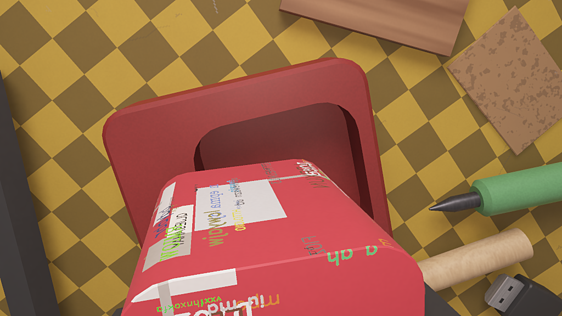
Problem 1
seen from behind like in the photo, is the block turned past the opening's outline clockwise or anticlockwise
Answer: clockwise
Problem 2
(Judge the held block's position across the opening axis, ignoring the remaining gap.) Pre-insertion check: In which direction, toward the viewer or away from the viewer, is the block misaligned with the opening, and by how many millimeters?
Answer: Away from the viewer, 9.3 mm
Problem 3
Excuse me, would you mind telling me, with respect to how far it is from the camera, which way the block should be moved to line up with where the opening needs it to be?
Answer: Nearer the camera
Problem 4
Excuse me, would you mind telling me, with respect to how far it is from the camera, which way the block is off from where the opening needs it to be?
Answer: Too far from the camera
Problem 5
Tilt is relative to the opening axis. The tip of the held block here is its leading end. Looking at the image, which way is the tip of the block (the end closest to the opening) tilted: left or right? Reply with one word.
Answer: left
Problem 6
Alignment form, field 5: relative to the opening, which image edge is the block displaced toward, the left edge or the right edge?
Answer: Left edge
